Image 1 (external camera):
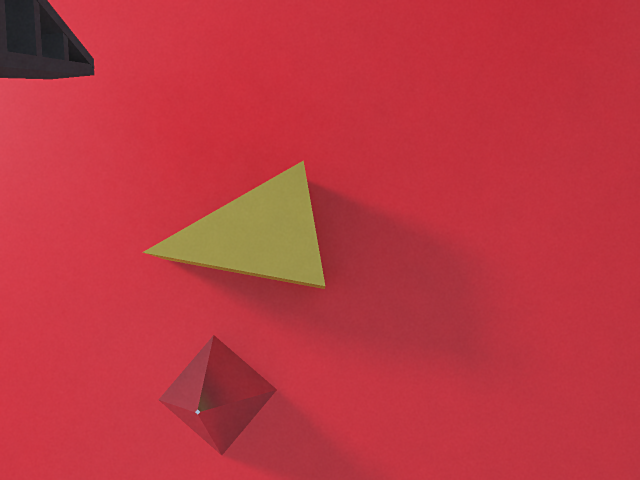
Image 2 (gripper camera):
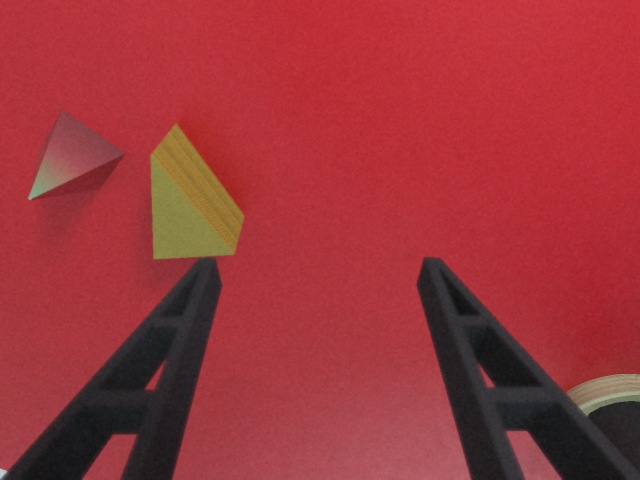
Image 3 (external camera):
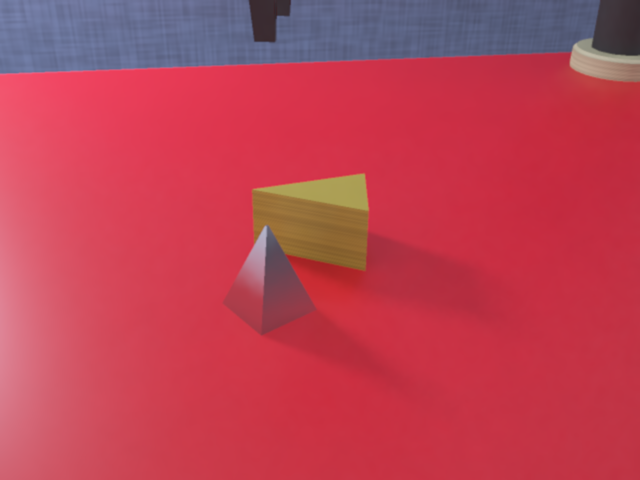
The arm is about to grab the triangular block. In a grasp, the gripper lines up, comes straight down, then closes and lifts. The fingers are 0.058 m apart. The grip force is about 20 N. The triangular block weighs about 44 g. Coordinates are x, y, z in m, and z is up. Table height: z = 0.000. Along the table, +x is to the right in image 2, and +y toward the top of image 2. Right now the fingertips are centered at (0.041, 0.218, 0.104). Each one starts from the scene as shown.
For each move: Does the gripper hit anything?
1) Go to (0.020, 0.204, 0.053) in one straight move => No.
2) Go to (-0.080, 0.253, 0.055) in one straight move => No.
